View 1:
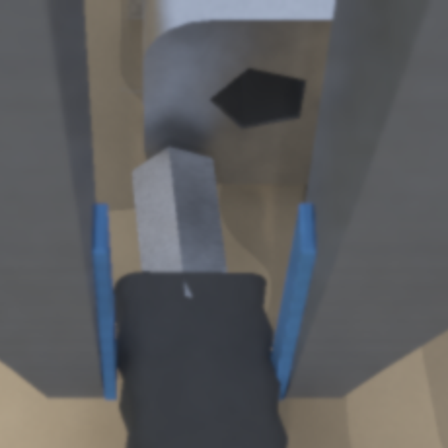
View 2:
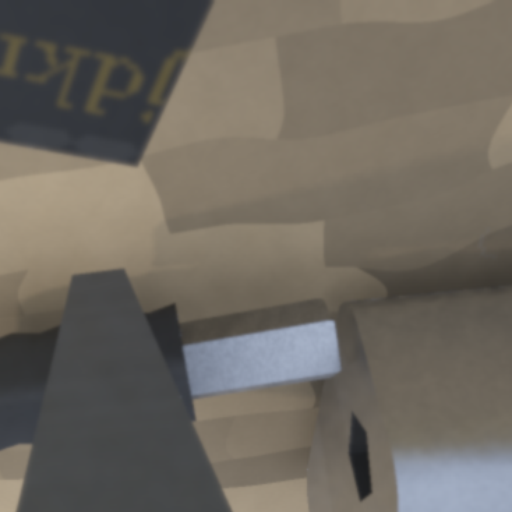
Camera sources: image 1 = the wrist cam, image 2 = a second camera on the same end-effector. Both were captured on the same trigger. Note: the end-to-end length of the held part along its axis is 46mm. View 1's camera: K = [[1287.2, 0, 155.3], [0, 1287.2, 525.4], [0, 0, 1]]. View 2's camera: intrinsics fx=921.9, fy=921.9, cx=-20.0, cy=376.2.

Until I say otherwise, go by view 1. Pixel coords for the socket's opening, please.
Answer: (261, 99)
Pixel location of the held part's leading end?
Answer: (173, 171)
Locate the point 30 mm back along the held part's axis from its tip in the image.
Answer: (199, 399)
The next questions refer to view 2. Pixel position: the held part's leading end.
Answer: (331, 339)
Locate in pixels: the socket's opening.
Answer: (359, 458)
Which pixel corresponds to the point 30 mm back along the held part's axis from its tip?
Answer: (78, 382)
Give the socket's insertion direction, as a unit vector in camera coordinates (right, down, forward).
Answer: [0.98, -0.09, -0.17]
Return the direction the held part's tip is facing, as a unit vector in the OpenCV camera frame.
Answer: [0.96, -0.17, -0.22]
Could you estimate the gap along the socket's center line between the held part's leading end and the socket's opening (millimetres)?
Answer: 2.3 mm
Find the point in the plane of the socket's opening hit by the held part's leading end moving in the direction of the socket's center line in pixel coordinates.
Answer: (351, 337)
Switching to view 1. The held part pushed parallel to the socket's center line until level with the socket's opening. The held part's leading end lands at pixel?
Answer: (173, 154)
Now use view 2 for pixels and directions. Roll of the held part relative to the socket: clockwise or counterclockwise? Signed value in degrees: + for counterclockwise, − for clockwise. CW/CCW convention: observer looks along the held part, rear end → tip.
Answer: -10
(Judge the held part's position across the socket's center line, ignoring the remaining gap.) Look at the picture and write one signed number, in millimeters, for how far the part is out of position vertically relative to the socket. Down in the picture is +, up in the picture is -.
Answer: -14.1 mm
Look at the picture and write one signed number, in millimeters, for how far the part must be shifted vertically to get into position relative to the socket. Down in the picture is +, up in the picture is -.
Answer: +14.1 mm
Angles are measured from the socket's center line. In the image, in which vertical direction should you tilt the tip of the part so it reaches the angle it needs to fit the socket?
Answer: Down
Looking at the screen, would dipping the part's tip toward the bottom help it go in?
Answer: Yes
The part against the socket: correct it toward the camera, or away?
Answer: away
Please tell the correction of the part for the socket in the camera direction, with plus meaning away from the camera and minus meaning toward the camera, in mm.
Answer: +2.5 mm
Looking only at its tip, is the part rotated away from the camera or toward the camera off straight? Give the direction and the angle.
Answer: Toward the camera, 4°
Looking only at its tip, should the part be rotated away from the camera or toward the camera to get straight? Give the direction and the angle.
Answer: Away from the camera, 4°
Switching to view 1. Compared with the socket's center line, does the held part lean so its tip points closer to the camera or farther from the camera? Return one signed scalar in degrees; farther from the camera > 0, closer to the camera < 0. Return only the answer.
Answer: 1
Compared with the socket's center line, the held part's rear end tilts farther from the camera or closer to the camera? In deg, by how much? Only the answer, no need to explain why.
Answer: closer, 1 degree
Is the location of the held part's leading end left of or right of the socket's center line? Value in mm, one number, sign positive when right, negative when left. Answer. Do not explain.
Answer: -10.2
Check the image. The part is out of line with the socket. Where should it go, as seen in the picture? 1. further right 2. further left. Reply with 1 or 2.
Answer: 1
